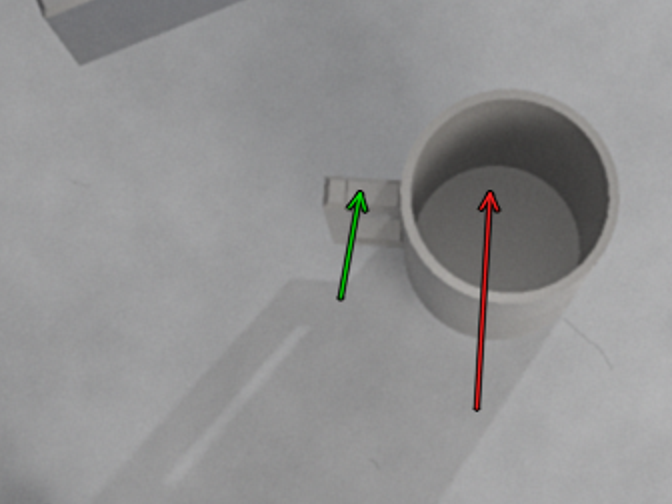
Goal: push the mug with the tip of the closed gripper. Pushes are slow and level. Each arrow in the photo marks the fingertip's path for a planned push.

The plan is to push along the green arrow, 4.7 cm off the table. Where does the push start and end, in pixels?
From (340, 298) to (360, 193)

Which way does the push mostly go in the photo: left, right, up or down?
up

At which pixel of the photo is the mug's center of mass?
(484, 227)

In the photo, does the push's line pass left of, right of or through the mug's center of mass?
Left of it

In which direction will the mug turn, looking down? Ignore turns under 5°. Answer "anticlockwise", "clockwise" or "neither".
clockwise
